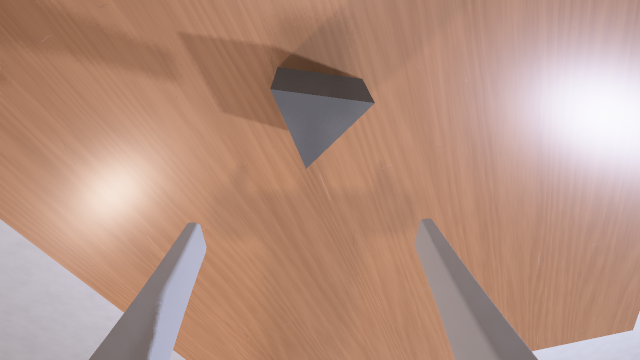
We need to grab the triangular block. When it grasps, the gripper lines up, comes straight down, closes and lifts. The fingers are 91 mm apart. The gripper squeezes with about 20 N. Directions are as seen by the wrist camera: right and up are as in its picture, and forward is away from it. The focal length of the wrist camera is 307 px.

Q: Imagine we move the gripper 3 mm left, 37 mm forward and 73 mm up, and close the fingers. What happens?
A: It's held firmly, and lifts cleanly.
